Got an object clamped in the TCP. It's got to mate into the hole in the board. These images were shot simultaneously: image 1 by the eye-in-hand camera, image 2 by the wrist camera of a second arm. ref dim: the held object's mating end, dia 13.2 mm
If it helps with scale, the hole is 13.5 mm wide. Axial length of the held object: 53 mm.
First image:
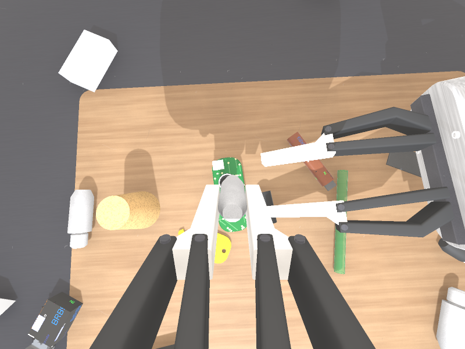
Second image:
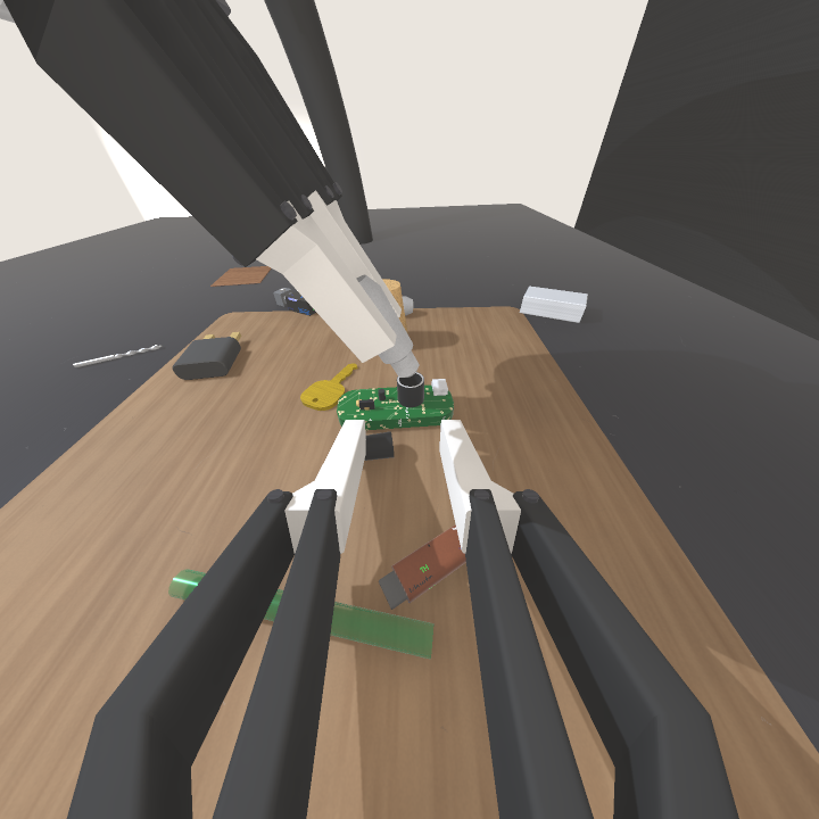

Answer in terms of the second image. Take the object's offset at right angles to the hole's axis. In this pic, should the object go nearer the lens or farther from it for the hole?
Farther
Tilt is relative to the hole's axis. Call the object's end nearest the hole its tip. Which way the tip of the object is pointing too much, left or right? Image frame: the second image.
It points too much to the right.
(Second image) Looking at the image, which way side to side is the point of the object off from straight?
Right
